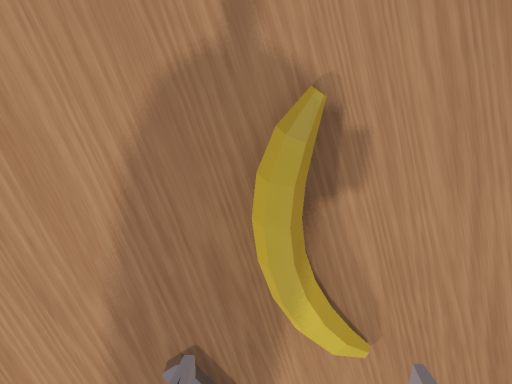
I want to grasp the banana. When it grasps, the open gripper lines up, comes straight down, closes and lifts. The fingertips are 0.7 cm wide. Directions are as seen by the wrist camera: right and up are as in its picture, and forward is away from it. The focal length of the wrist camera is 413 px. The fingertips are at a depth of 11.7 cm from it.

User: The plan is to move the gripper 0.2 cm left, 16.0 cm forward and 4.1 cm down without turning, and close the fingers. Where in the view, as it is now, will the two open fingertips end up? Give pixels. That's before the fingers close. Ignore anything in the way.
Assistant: (227, 326) and (318, 329)

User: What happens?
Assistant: A finger hits the banana on the way in.

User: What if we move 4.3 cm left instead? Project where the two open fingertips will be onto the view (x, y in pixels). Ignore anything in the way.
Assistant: (44, 364) and (256, 373)

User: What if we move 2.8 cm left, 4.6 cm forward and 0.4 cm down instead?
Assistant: (141, 327) and (294, 332)

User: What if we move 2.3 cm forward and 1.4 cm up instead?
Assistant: (204, 295) and (385, 301)
